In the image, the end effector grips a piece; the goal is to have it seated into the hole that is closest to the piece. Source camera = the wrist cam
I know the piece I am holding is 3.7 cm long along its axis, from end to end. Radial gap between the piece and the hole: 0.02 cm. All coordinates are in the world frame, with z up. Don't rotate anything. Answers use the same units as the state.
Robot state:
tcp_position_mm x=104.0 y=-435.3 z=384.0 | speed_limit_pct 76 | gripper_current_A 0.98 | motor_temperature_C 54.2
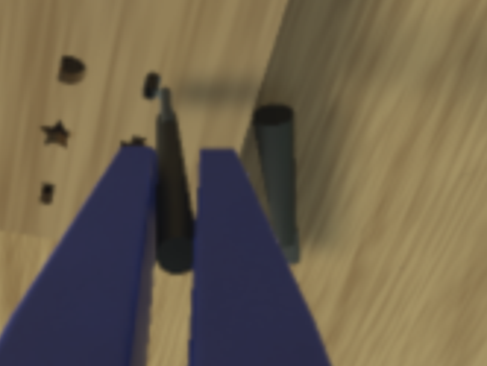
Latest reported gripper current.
0.98 A
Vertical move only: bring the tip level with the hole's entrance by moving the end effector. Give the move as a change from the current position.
x=0.0 y=0.0 z=-1.5
